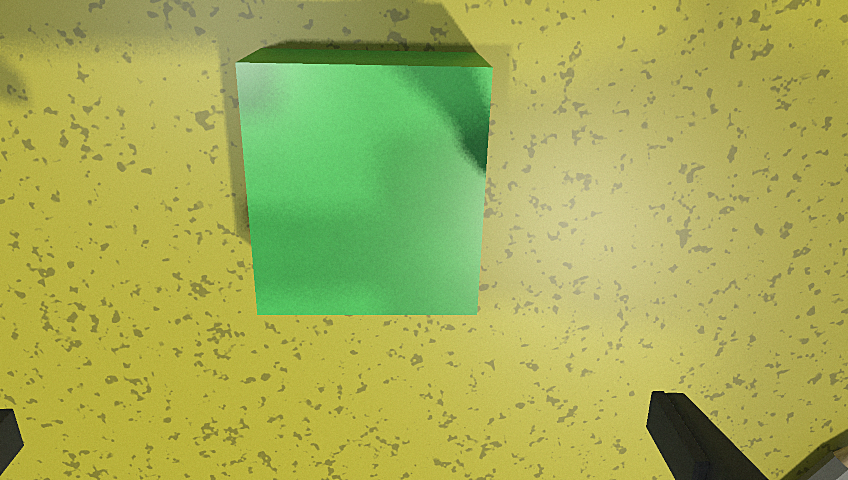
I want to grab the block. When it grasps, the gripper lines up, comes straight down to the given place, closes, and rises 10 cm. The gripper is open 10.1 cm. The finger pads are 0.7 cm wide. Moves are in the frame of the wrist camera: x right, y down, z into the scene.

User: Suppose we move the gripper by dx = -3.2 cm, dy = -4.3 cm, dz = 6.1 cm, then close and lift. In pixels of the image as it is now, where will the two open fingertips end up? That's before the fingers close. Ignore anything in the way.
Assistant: (45, 186) and (443, 180)

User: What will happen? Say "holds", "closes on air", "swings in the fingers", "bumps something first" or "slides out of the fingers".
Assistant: bumps something first

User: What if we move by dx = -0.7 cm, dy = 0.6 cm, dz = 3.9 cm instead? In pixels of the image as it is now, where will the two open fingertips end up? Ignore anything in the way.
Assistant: (100, 403) and (557, 391)
